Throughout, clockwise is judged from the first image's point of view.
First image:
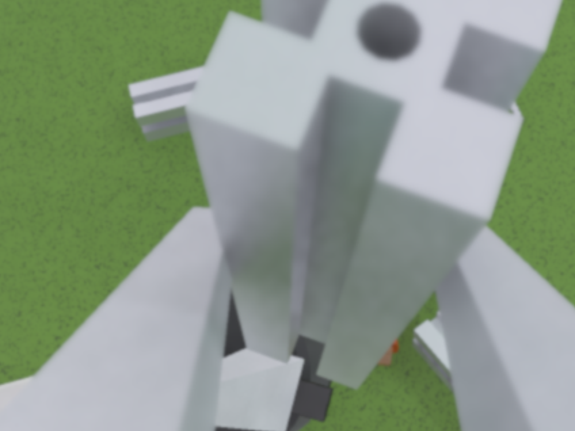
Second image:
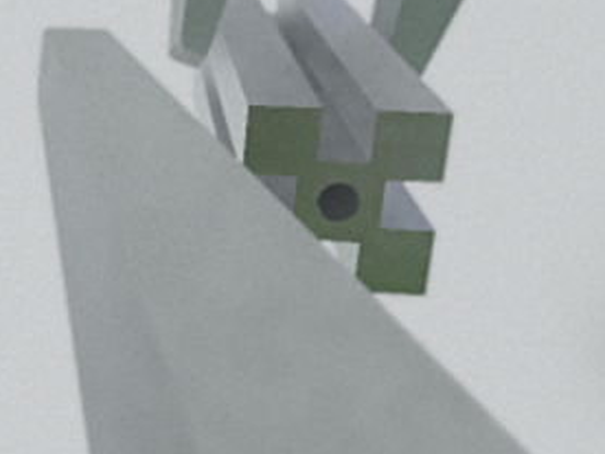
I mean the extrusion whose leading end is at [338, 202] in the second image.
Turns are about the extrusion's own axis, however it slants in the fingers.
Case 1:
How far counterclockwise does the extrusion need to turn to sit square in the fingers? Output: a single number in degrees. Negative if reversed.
+19
